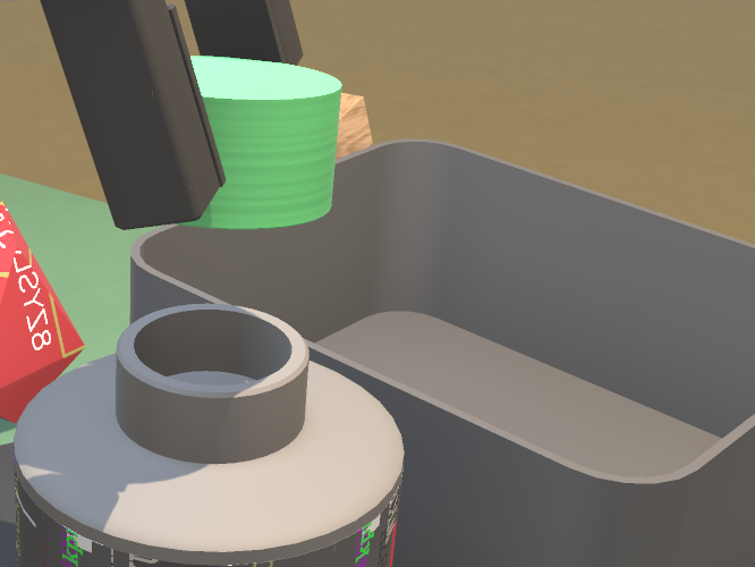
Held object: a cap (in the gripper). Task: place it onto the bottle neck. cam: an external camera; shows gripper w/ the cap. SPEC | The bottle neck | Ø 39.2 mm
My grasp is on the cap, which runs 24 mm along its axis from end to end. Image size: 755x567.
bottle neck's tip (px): (212, 345)
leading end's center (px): (218, 198)
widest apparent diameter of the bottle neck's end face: 185 px
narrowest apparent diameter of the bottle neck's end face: 88 px
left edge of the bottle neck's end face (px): (120, 342)
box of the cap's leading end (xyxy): [105, 171, 330, 229]
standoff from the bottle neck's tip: 33.0 mm
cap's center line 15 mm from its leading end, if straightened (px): (221, 124)
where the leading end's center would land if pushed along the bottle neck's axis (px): (212, 349)

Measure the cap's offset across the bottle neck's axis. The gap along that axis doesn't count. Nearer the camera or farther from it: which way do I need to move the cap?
Farther from it.

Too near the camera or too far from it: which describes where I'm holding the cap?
Too near the camera.

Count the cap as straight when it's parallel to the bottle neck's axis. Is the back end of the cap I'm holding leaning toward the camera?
No.
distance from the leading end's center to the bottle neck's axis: 1.5 mm
